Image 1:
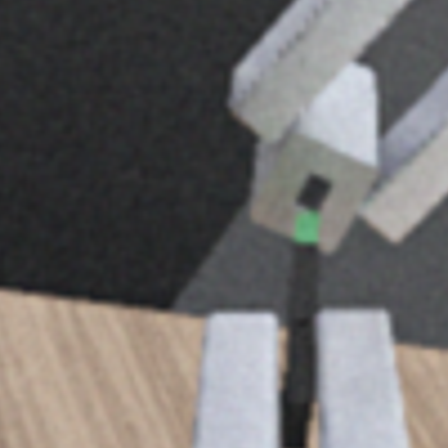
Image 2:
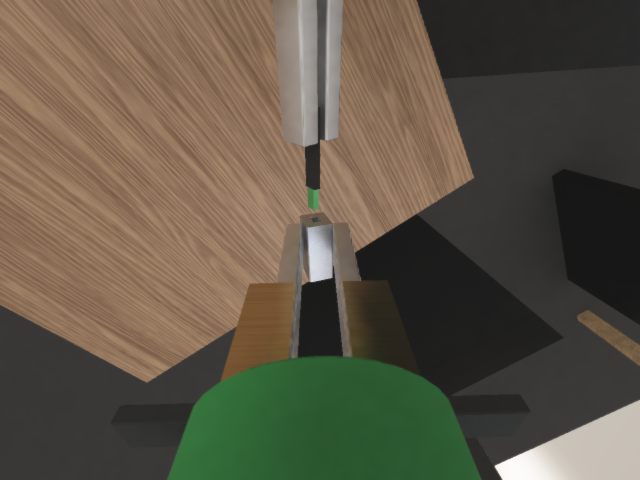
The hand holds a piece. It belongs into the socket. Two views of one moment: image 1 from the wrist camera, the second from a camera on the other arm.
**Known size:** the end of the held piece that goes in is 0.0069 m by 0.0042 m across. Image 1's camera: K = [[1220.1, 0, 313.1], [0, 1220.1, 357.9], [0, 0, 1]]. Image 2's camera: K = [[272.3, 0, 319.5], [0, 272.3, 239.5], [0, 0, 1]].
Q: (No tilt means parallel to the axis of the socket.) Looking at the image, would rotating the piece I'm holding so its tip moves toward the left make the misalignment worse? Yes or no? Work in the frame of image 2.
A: Yes
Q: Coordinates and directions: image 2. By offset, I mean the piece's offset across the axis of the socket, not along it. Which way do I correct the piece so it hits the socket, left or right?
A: right
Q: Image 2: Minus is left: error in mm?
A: -1 mm
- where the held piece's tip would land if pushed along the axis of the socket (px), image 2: x=313, y=217
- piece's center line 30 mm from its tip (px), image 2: x=312, y=164
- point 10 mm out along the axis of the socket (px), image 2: x=314, y=206
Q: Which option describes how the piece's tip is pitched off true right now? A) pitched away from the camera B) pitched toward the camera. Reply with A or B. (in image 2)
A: A
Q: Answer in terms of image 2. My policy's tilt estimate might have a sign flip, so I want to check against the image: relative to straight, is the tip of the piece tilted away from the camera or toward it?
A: The tip is tilted away from the camera.
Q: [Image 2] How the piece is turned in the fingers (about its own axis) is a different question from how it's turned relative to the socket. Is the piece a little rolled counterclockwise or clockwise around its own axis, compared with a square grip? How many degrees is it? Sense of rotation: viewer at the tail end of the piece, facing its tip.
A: Can't tell exactly from this view: somewhere between 19° clockwise and 13° counterclockwise. A closer look or another angle would help.
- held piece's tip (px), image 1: x=306, y=228
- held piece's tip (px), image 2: x=313, y=207
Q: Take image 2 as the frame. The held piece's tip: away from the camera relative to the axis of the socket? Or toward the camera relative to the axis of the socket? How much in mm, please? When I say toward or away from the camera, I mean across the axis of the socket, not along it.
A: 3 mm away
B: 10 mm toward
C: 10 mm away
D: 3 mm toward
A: A
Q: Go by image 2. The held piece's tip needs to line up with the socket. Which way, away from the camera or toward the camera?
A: toward
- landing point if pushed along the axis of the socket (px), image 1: x=307, y=209
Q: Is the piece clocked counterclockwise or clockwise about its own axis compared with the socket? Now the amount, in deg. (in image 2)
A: Unclear from this view: probably between 14° counterclockwise and 46° counterclockwise. A closer look or another angle would help.
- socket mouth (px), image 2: x=315, y=219
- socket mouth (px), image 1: x=313, y=194
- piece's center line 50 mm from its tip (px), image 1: x=298, y=377
